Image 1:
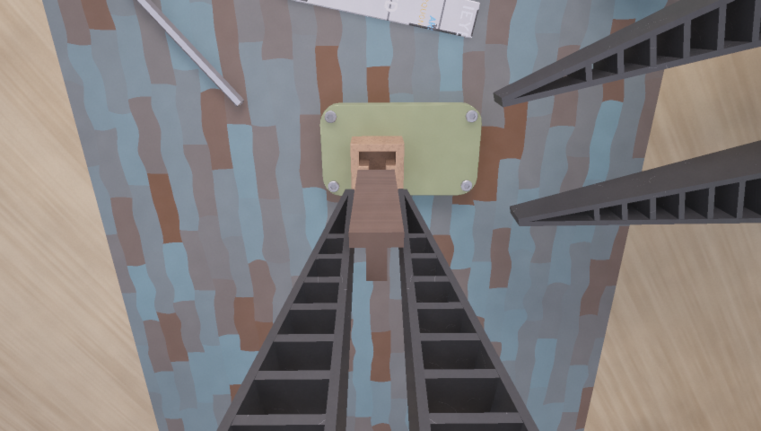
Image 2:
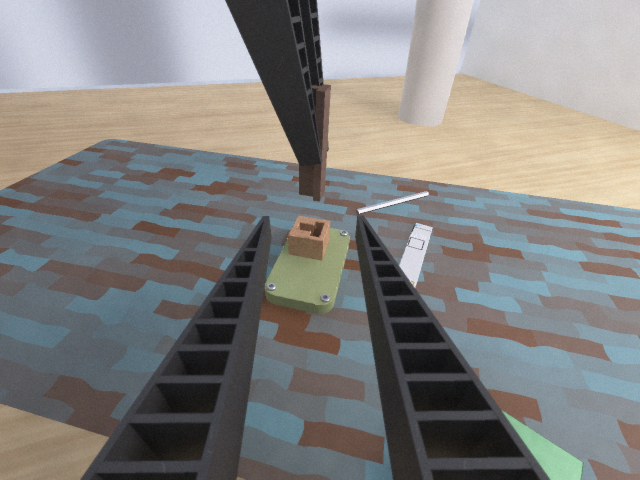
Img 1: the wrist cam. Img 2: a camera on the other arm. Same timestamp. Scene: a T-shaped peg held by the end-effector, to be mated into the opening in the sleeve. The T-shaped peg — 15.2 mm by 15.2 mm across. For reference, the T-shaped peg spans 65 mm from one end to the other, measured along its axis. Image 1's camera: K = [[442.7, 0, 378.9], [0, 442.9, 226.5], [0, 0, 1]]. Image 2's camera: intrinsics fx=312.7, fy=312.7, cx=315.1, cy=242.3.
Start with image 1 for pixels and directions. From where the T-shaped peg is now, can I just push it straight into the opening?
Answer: Yes. It's lined up and straight, so slide it straight in.
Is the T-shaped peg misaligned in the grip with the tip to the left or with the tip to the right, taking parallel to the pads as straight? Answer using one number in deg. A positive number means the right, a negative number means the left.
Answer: 0
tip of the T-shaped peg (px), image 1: (376, 187)
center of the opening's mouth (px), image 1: (377, 170)
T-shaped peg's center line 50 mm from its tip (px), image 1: (376, 235)
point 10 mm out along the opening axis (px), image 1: (377, 176)
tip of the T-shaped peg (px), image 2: (311, 194)
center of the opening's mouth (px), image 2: (310, 227)
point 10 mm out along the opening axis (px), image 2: (310, 215)
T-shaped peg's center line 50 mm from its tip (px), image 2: (313, 116)
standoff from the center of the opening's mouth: 27 mm
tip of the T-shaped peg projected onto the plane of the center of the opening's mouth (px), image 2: (310, 226)
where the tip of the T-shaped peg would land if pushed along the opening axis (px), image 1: (375, 170)
